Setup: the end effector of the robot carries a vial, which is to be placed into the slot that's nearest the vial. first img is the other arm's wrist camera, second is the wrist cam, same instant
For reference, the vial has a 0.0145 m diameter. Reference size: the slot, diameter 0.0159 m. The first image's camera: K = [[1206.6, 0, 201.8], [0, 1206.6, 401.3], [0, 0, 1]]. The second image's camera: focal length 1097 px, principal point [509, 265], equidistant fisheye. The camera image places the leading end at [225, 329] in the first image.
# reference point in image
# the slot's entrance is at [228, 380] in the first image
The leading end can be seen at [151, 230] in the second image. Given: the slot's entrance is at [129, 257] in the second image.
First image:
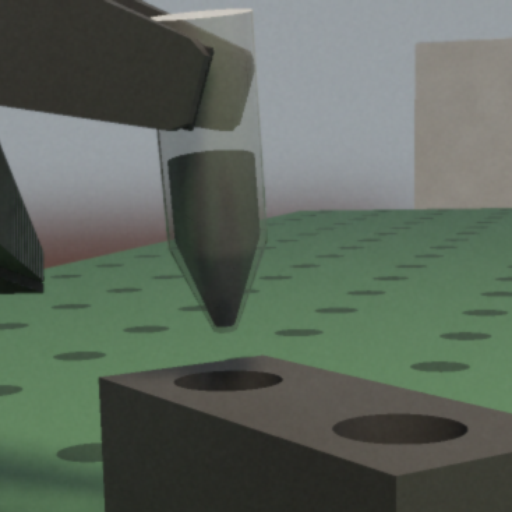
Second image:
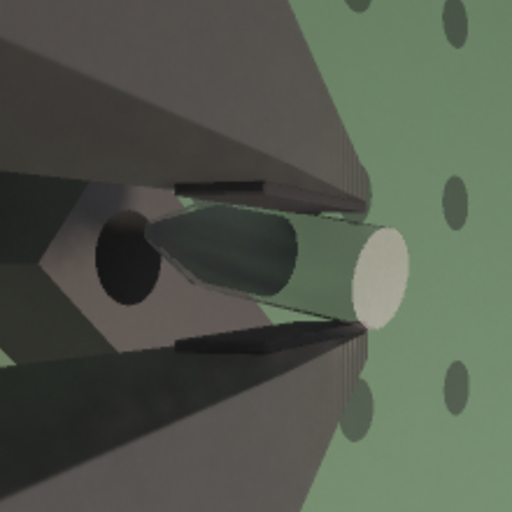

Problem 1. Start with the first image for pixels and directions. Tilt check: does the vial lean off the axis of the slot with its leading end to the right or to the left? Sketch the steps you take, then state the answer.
Leading end at [225, 329]
30 mm back along its center line: [208, 123]
If it were straight, that would be at [219, 120]
The difference has a component of 11.2 px to the left
At about 7.11 px/mm, that's 11.2 / 7.11 = 1.6 mm
Its rear end leans asin(1.6 / 30) = 3° that way, so its leading end points to the right
Answer: Right
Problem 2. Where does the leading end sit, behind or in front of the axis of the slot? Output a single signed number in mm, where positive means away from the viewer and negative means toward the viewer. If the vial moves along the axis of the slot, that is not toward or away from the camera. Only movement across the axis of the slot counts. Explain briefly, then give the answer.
The first image: leading end at [225, 329], slot at [228, 380]
The second image: leading end at [151, 230], slot at [129, 257]
Let g be the gap along the axis, d the offset away from the first image's camera, and s the offset to the right in the first image
s ≈ -0.2 mm
In the first image it looks 7.6 mm out along the axis: 0.98 g + 0.19 d = 7.6
In the second image it looks -4.3 mm across the axis (down is positive): -0.95 d - 0.31 s = -4.3
Solving: g = 6.9 mm, d = 4.6 mm
Answer: 4.6
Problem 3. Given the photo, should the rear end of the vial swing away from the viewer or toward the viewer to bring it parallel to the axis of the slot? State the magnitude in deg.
9 degrees away
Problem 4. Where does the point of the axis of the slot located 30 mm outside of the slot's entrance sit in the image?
[222, 170]
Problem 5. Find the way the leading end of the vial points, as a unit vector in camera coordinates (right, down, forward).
[0.09, 0.93, 0.36]
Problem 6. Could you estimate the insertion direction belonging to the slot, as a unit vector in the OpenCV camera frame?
[0.03, 0.98, 0.21]
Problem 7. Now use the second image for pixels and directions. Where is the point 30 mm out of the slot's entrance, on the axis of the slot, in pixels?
[270, 256]
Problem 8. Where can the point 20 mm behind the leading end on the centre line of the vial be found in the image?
[245, 250]
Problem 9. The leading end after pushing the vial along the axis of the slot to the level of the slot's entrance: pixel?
[122, 231]
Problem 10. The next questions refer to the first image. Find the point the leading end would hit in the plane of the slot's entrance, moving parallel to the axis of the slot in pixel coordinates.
[226, 374]
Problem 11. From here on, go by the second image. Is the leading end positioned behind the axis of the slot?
No
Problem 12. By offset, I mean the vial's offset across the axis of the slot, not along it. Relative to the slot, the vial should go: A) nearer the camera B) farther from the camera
B
